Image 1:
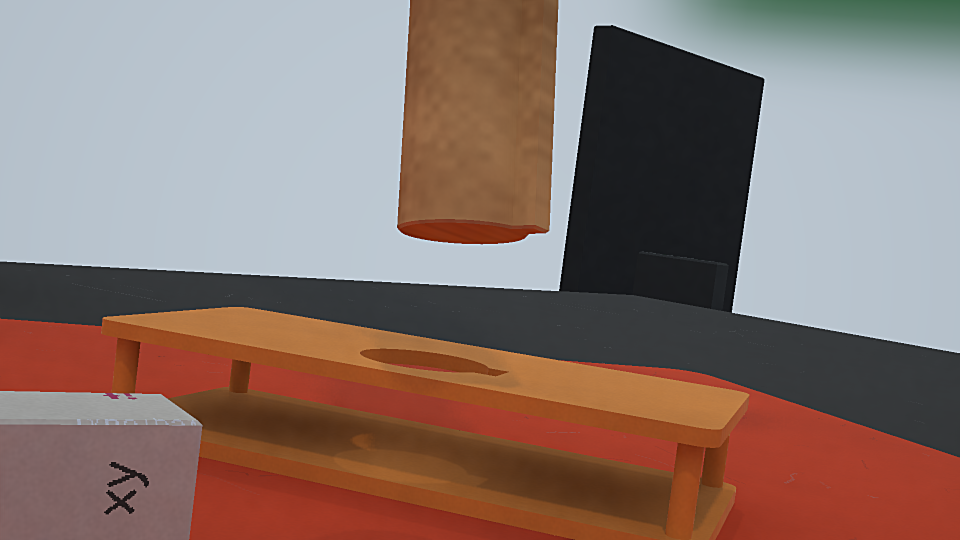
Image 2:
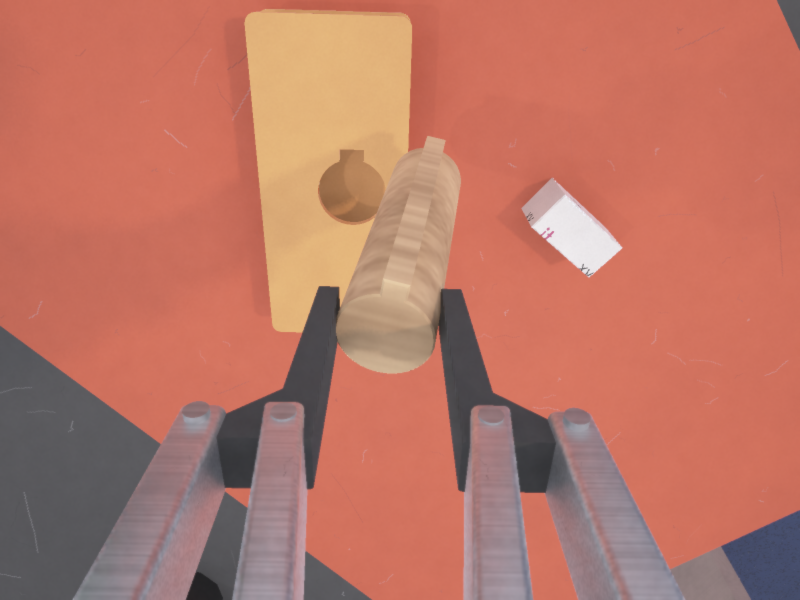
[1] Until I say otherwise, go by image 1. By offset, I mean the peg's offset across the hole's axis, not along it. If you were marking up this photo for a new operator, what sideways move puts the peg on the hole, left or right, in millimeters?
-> Left, 4.5 mm

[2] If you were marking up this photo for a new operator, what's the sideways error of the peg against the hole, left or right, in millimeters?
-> Right, 4.5 mm

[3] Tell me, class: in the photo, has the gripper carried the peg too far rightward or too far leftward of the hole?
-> It has carried it too far rightward.

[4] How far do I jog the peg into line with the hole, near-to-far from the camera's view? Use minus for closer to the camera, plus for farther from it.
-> +32.7 mm

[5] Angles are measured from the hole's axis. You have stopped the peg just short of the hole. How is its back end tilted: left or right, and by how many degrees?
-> Left, 4°

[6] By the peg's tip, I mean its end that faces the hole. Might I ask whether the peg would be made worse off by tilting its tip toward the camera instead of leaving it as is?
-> Yes
